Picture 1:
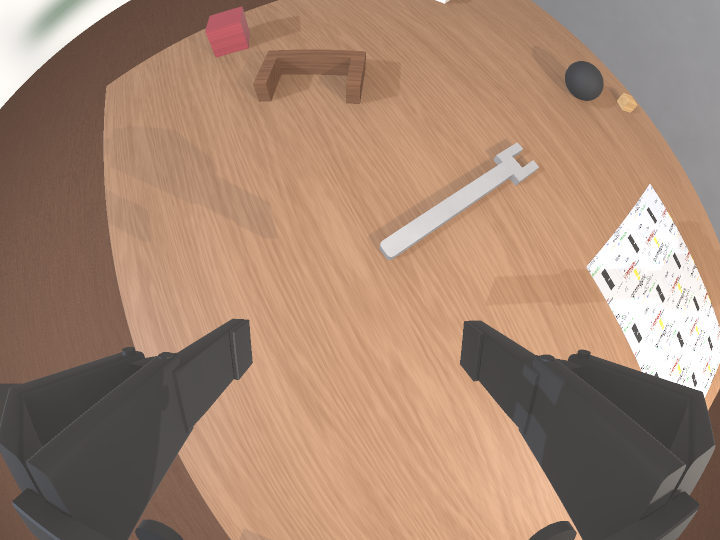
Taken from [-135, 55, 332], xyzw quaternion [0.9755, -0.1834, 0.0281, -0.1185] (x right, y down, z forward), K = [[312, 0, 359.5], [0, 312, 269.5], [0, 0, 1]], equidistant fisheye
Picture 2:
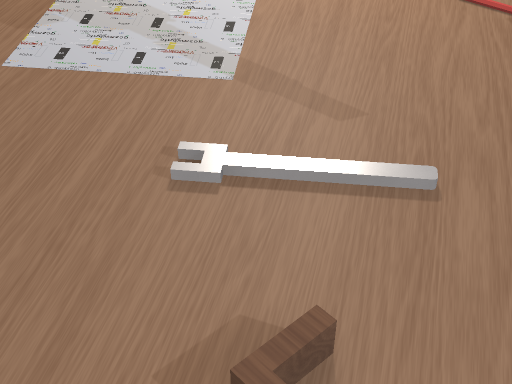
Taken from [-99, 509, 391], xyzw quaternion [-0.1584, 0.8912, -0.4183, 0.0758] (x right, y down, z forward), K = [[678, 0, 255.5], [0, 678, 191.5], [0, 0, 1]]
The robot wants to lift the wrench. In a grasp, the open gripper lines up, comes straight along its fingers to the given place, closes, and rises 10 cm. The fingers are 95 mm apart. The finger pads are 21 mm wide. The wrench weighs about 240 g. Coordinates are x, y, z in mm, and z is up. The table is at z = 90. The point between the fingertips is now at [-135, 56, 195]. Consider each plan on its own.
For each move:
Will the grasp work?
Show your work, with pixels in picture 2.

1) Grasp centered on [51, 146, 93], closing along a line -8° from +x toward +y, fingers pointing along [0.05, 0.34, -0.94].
Open fingertips: [181, 144] and [295, 181]
Their height above the table: 3 mm
Way in: a finger hits the wrench at [313, 169].
Answer: No.

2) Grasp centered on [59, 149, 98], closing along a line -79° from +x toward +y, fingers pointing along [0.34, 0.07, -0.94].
Open fingertips: [211, 199] and [236, 121]
Their height above the table: 8 mm
Way in: clear.
The fingers overlap it by 5 mm from their tips.
Width at the pads: 33 mm
Once gripped, the pads press on it head-on.
Weight: about 240 g
Center of mass: [291, 168]
The pads can hold that.
Answer: Yes.
